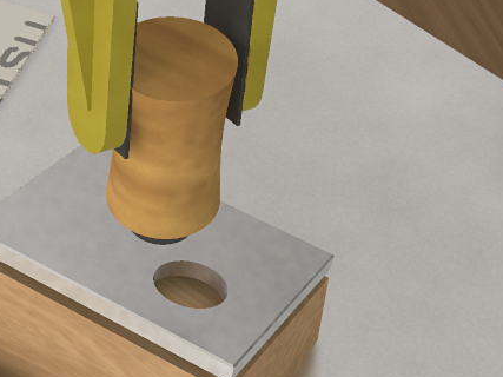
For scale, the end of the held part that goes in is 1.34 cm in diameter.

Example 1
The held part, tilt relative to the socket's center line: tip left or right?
Right
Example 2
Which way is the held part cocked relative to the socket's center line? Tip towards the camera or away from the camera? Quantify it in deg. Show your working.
If it were straight, the held part would be seen about 56° from end-on
It's seen about 42° from end-on
Its rear end leans 56 - 42 = 14° towards the camera, so its tip points away from the camera
So: Away, 14 deg
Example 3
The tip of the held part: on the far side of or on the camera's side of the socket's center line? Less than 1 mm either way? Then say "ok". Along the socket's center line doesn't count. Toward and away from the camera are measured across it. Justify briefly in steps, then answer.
Tip at [161, 218], socket at [190, 284]
Gap along the axis ≈ 18.8 mm
Pushed straight in, it lands at [142, 298]
Its miss has a component of 25.7 px towards the camera
Scale that way ≈ 3.16 px/mm
Offset = 25.7 / 3.16 = 8.1 mm
So: Camera's side
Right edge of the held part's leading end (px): [195, 224]
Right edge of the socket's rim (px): [227, 293]
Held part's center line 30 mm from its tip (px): [171, 98]
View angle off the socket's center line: 54 deg
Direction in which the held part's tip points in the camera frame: [-0.04, 0.69, 0.72]
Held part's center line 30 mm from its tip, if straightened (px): [195, 75]
